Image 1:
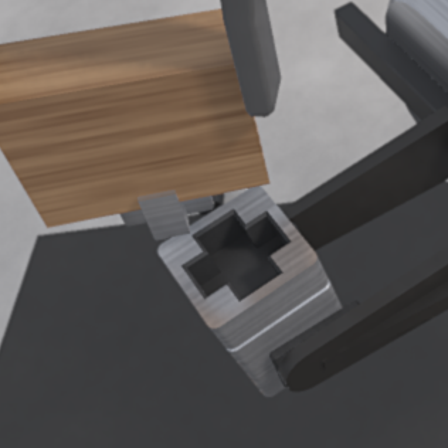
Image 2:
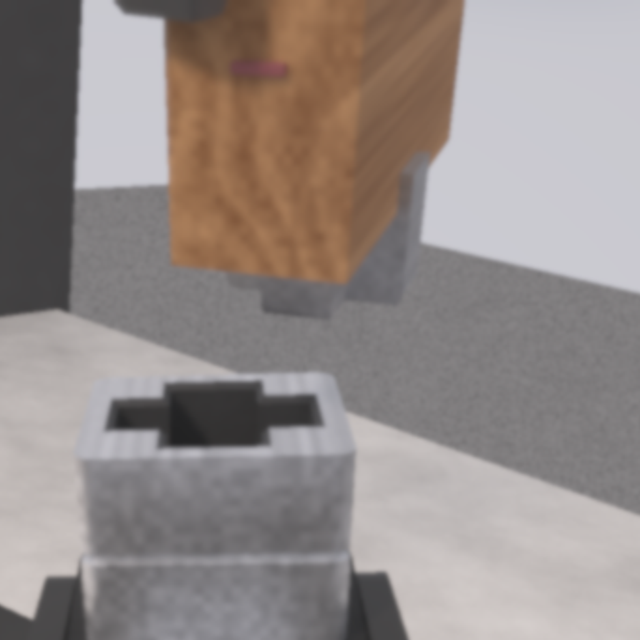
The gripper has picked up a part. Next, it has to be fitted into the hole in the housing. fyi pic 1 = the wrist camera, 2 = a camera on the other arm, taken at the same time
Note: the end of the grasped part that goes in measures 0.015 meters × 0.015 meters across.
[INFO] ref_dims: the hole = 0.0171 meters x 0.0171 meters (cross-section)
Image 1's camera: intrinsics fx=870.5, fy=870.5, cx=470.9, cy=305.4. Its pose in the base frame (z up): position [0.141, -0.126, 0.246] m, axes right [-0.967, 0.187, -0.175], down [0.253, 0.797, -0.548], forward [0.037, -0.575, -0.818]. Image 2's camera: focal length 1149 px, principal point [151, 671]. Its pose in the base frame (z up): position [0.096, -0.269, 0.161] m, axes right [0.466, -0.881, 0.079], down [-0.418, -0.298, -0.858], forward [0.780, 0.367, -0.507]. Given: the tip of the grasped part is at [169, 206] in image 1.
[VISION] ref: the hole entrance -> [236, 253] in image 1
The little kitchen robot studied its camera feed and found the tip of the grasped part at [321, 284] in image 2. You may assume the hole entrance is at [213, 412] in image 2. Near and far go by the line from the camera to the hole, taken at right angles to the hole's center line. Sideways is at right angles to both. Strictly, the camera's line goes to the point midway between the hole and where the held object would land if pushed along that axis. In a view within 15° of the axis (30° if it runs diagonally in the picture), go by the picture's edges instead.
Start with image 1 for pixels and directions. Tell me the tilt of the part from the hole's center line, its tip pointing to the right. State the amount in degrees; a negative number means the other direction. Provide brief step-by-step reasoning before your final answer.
Tip at [169, 206]
30 mm back along its center line: [114, 70]
If it were straight, that would be at [84, 85]
The difference has a component of 34.0 px to the right
At about 7.1 px/mm, that's 34.0 / 7.1 = 4.8 mm
Its back end leans asin(4.8 / 30) = 9° that way, so its tip points to the left
Final answer: -9

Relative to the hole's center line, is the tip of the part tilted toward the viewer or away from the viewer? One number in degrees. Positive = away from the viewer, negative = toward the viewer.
0

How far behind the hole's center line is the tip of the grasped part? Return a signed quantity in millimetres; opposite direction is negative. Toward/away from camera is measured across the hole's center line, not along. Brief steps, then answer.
Image 1: tip at [169, 206], hole at [236, 253]
Image 2: tip at [321, 284], hole at [213, 412]
Let g be the gap along the axis, d the offset away from image 1's camera, and s the offset to the right in image 1
s ≈ -5.0 mm
In image 1 it looks 12.9 mm out along the axis: 0.62 g + 0.79 d + 0.02 s = 12.9
In image 2 it looks 10.4 mm out along the axis: 0.95 g - 0.01 d - 0.31 s = 10.4
Solving: g = 9.4 mm, d = 9.1 mm
Final answer: 9.1

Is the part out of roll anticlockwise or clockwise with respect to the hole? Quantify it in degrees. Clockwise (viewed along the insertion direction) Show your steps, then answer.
Across its tip, its midline runs from [127, 214] to [210, 197]
Matched to the hole, that would run from [130, 224] to [206, 188]
So it's rolled about 20° clockwise
Final answer: clockwise, 20 degrees

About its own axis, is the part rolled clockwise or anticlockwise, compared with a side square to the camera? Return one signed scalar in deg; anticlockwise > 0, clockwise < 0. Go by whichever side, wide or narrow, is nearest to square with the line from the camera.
-10

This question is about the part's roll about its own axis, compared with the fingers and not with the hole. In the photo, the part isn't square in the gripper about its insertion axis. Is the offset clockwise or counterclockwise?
Counterclockwise

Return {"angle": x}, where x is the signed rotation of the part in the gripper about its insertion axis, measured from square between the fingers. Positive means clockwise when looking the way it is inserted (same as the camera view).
{"angle": -18}
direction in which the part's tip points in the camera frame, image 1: [-0.02, 0.56, 0.83]
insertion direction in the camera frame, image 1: [0.10, 0.48, 0.87]
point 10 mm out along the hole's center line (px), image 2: [212, 292]
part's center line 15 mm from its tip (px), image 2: [331, 92]
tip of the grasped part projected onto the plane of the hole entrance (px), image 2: [317, 393]
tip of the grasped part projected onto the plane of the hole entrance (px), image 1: [190, 235]

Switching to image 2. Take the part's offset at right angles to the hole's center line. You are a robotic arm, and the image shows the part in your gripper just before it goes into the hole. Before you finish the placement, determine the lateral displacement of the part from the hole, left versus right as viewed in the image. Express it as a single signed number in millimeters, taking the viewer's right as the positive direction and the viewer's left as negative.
+9.0 mm

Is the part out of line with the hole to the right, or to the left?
right

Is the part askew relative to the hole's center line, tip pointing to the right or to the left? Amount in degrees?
0 degrees

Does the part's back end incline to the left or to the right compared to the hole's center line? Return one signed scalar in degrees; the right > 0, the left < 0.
0

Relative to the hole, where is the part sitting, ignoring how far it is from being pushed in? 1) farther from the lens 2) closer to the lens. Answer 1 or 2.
1

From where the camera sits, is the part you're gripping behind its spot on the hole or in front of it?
Behind
